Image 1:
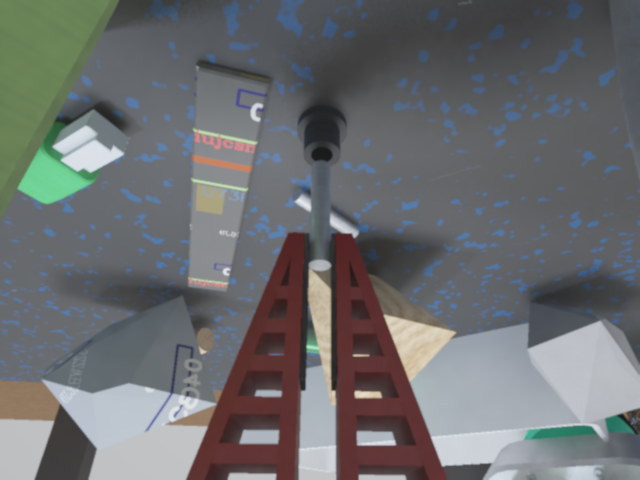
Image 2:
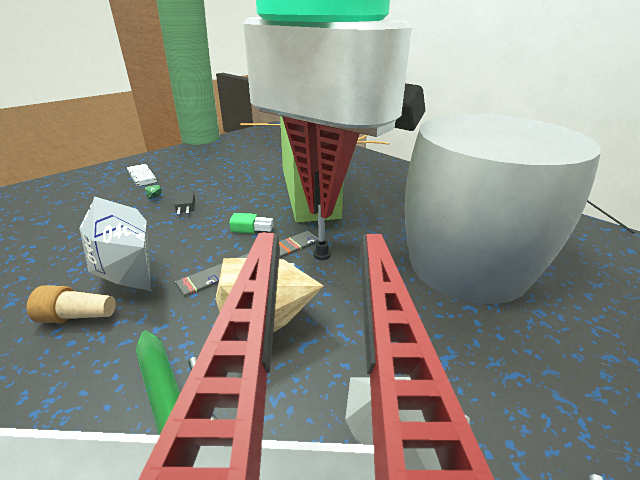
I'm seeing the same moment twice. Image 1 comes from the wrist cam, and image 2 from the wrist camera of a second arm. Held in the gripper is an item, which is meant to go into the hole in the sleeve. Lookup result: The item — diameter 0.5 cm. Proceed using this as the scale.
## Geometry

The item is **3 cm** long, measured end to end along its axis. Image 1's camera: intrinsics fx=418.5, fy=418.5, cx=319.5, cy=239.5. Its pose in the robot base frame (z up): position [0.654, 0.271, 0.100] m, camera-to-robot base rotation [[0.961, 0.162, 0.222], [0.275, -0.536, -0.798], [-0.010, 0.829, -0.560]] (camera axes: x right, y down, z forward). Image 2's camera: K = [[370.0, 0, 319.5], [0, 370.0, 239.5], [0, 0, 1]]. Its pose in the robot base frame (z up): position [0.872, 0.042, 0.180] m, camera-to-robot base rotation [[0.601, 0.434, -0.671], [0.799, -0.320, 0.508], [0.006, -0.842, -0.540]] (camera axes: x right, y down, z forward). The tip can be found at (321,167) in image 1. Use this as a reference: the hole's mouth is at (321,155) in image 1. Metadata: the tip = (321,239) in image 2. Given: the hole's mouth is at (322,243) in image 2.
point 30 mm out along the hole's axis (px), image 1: (320,248)
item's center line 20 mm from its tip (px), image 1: (320,228)
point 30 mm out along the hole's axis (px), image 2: (322,209)
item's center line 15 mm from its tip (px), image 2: (321,223)
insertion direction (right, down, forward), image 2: [-0.01, 0.84, 0.54]
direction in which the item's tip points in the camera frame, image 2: [0.01, 0.83, 0.55]
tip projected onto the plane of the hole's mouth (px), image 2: (321,243)
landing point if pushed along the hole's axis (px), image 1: (321,157)
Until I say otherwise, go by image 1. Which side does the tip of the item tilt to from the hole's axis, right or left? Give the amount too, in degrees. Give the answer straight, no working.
0°
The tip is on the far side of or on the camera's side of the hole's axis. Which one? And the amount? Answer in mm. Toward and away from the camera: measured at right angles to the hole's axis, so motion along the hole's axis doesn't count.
0.7 mm to the far side
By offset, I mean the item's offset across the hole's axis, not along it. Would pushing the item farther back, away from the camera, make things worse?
Yes
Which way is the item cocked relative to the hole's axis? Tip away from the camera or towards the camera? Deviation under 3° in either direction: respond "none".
none
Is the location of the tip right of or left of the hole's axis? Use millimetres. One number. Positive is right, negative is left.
-0.2
